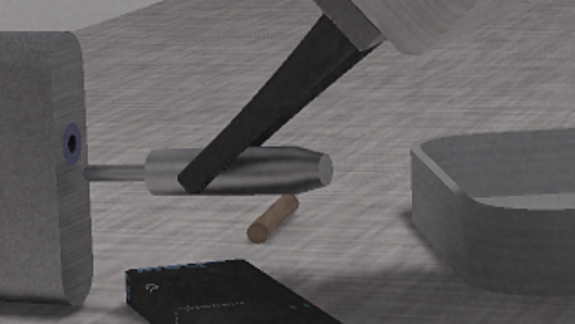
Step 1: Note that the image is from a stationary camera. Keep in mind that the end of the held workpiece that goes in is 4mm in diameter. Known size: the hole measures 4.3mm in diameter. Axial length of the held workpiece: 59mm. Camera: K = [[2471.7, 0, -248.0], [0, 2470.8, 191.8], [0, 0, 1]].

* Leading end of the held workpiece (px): (86, 173)
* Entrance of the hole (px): (72, 143)
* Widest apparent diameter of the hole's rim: 19 px
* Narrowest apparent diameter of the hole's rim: 8 px
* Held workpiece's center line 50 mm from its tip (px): (286, 170)
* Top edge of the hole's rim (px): (72, 134)
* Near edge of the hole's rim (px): (67, 143)
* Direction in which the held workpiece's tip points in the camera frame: [-0.78, 0.01, 0.62]
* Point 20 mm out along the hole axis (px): (152, 146)
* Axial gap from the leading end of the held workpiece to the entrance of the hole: 2 mm
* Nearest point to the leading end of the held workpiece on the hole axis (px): (80, 144)

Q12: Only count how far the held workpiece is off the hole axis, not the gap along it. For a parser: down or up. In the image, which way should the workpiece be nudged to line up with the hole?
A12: up

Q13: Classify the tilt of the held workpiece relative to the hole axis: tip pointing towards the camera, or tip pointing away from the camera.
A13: Away

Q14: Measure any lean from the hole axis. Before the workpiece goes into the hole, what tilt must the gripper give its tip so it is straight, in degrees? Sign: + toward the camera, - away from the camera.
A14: +5°

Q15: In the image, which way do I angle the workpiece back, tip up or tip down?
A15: Tip up

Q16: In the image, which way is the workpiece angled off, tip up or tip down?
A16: Tip down

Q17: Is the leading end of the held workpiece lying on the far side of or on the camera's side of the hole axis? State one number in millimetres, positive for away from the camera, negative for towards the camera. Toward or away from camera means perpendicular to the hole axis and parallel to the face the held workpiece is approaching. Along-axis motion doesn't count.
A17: +4

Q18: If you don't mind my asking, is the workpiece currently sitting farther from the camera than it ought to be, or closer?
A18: farther
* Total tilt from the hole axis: 6°
